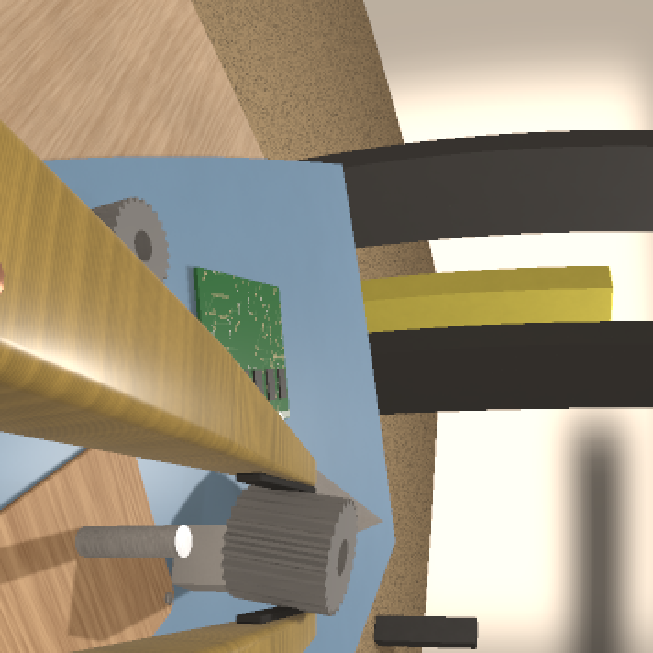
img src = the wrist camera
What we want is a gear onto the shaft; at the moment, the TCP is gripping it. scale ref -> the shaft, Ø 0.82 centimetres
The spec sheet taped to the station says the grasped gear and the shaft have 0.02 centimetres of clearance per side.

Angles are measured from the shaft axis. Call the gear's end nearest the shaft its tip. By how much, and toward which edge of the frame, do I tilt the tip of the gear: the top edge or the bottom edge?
9° toward the bottom edge
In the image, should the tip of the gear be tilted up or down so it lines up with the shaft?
down
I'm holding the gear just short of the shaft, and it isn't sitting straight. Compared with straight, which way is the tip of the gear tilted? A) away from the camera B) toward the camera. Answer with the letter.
B
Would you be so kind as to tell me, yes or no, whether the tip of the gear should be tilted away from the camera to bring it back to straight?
Yes
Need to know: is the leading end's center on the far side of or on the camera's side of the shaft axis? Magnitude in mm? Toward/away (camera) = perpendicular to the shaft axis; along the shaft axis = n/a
0.7 mm to the far side
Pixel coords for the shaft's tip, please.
[183, 541]
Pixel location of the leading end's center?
[245, 541]
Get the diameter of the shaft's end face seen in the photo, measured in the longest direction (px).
33
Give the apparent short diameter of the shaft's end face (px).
16
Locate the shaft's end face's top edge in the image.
[183, 524]
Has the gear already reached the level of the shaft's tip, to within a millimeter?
No
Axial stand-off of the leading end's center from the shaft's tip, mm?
16.5 mm
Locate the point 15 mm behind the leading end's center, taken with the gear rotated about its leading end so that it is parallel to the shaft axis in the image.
[304, 541]
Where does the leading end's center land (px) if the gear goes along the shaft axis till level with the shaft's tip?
[185, 541]
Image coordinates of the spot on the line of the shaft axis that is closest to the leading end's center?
[244, 541]
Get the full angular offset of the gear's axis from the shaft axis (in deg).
10
